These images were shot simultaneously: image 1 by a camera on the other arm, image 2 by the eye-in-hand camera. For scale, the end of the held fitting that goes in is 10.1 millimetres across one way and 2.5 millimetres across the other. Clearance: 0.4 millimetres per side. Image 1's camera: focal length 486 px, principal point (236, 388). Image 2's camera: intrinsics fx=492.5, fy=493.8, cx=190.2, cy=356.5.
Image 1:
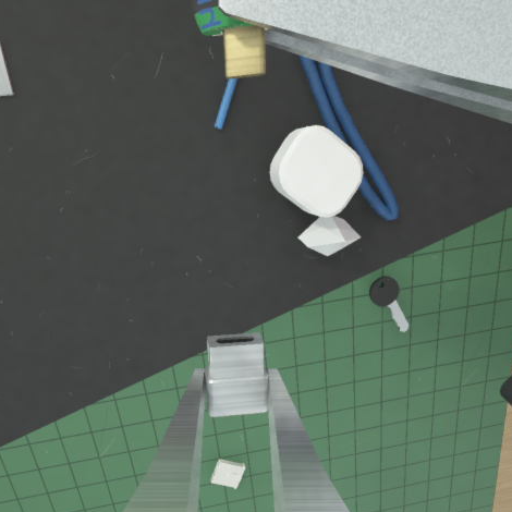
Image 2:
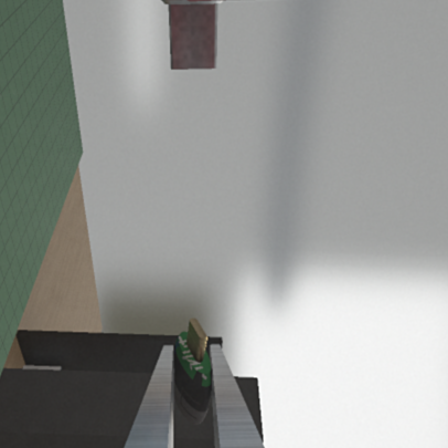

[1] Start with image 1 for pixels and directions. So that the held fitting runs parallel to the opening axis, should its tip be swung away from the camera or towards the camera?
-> Away
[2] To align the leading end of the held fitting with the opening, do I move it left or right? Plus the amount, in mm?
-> Left, 4.0 mm
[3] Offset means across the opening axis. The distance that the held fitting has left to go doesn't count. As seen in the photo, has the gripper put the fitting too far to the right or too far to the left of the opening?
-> It has put it too far to the right.
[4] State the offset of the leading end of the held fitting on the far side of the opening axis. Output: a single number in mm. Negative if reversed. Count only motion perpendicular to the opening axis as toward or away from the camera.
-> 0.1
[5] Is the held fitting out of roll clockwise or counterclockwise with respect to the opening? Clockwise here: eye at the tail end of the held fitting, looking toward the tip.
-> Clockwise
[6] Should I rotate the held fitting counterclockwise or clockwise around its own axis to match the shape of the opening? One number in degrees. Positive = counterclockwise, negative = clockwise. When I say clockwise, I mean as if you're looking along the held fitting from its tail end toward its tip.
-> 20
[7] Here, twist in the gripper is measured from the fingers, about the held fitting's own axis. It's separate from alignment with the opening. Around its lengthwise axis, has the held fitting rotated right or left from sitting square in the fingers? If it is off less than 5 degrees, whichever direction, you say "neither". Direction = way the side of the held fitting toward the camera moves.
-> Left
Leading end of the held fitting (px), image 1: (245, 76)
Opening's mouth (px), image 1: (235, 339)
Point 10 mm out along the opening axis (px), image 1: (234, 308)
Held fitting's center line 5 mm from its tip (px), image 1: (244, 51)
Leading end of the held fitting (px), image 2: (198, 327)
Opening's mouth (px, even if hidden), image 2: (193, 59)
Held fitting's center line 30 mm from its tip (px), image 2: (187, 396)
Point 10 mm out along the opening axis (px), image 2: (193, 111)
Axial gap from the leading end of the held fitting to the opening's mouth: 68.6 mm
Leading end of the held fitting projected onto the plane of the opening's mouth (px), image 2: (195, 64)
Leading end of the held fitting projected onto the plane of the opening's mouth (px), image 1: (248, 339)
